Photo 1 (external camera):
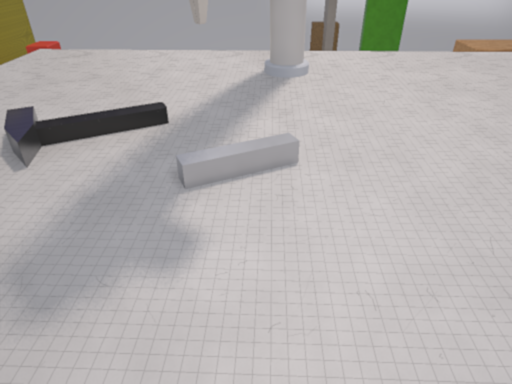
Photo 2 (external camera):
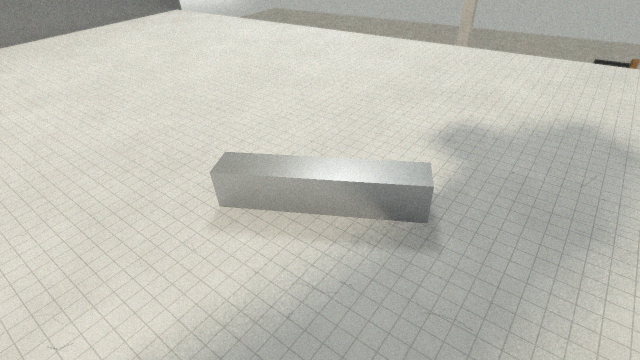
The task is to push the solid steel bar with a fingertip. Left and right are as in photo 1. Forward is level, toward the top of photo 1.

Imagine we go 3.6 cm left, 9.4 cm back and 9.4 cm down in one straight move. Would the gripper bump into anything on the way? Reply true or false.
false
